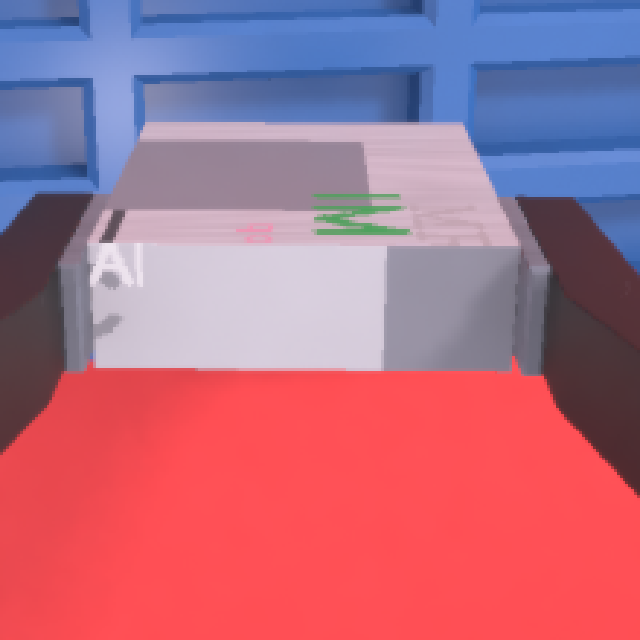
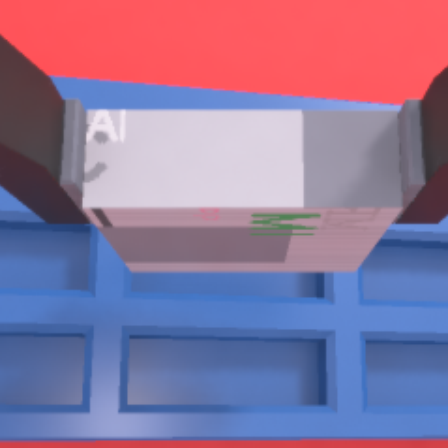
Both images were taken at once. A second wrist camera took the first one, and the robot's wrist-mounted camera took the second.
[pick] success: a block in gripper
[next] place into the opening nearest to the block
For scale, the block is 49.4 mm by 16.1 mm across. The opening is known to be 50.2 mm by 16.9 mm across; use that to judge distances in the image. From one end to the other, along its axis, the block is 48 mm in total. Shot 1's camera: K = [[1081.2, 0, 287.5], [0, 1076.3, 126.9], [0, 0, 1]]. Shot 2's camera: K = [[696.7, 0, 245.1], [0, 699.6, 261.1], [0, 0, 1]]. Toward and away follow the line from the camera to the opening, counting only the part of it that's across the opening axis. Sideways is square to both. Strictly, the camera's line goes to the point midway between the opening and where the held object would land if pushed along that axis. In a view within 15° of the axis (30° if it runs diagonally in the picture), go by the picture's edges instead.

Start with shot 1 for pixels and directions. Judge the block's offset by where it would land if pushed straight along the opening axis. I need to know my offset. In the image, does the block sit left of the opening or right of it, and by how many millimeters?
Left of it, 1 mm

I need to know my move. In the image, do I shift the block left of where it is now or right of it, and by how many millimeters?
Right of it, 1 mm

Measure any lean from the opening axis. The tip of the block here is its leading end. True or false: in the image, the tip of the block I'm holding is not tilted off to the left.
True
